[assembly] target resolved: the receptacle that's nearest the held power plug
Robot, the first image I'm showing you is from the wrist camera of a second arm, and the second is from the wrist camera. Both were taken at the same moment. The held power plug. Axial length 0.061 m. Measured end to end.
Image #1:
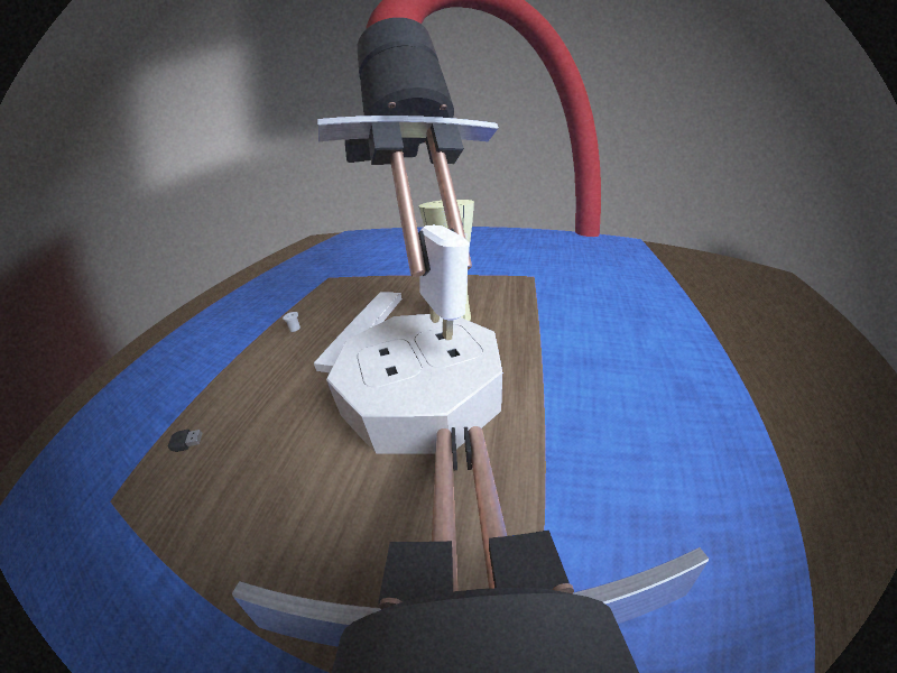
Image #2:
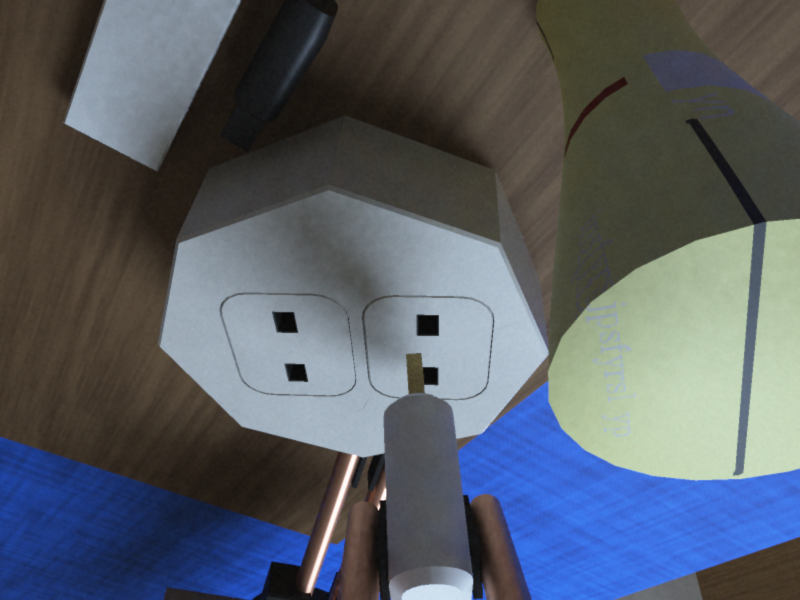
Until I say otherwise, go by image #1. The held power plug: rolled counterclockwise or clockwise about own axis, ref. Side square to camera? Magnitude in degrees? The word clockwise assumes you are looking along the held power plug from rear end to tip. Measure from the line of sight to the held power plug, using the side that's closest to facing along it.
Counterclockwise, 22 deg
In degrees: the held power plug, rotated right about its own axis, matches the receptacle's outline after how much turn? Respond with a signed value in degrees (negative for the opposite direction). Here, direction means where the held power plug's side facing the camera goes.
-1
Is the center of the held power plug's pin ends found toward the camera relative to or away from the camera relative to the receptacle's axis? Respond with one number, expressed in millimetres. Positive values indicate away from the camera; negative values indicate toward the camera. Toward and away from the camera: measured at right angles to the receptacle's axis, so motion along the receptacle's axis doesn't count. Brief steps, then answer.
Image #1: tip at [440, 329], receptacle at [447, 344]
Image #2: tip at [415, 384], receptacle at [427, 351]
Let g be the gap along the axis, d the offset away from image #1's camera, and s the offset to the right in image #1
s ≈ -3.0 mm
In image #1 it looks 9.7 mm out along the axis: 0.83 g + 0.55 d = 9.7
In image #2 it looks 9.1 mm out along the axis: 0.76 g - 0.63 d + 0.18 s = 9.1
Solving: g = 12.1 mm, d = -0.7 mm
=> -0.7
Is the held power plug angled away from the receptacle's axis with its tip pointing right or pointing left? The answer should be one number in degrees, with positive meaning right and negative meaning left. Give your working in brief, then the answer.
Tip at [440, 329]
50 mm back along its center line: [442, 251]
If it were straight, that would be at [432, 251]
The difference has a component of 9.8 px right
At about 1.81 px/mm, that's 9.8 / 1.81 = 5.4 mm
Its rear end leans asin(5.4 / 50) = 6° that way, so its tip points left
=> -6
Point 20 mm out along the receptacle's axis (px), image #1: [444, 316]
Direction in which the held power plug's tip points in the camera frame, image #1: [-0.03, 0.85, 0.53]
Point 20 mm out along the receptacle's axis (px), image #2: [425, 409]
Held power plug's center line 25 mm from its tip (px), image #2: [421, 466]
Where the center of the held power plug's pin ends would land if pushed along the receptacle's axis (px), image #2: [416, 351]
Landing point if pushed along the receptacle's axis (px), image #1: [442, 345]
